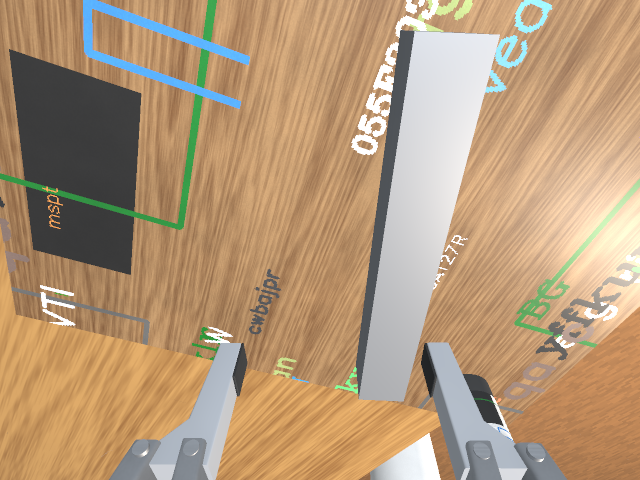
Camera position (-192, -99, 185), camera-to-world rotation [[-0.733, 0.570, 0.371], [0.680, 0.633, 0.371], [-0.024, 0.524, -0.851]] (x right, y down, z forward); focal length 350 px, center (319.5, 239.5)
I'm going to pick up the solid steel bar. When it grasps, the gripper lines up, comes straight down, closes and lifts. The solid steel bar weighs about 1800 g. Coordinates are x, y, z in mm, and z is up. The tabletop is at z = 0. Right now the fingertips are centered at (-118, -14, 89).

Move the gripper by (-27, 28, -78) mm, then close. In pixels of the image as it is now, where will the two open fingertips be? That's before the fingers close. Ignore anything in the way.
(338, 251) and (458, 250)

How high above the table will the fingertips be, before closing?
11 mm

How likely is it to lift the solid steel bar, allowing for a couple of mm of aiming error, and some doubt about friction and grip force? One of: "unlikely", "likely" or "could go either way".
could go either way
